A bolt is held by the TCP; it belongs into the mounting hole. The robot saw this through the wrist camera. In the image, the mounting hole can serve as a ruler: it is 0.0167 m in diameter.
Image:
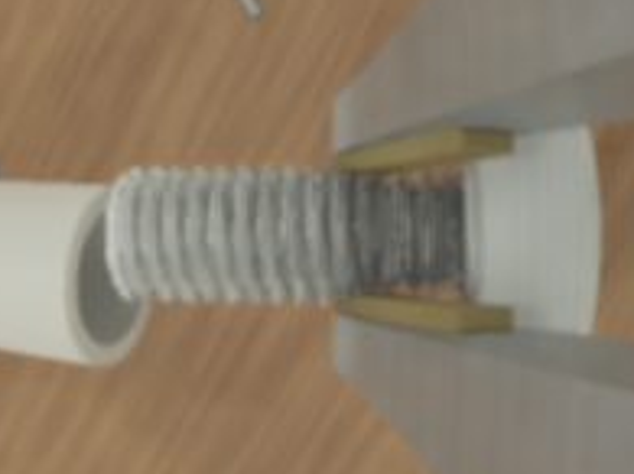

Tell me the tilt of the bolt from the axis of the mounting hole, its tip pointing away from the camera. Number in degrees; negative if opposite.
-8
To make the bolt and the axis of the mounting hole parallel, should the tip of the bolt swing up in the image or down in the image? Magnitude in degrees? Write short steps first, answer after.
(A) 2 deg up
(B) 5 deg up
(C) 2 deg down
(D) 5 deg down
Tip at (129, 234)
50 mm back along its center line: (571, 234)
If it were straight, that would be at (576, 270)
The difference has a component of 39.7 px up in the image
At about 9.8 px/mm, that's 39.7 / 9.8 = 4.1 mm
Its back end leans asin(4.1 / 50) = 5° that way, so its tip points down in the image
Answer: B
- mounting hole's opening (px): (114, 276)
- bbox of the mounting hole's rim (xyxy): [75, 206, 147, 346]
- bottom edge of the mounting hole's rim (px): (108, 346)
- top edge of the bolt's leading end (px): (131, 173)
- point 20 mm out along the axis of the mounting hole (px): (275, 293)
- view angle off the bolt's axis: 69 deg
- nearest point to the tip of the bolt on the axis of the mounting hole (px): (125, 277)
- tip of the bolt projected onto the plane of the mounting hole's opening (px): (118, 234)
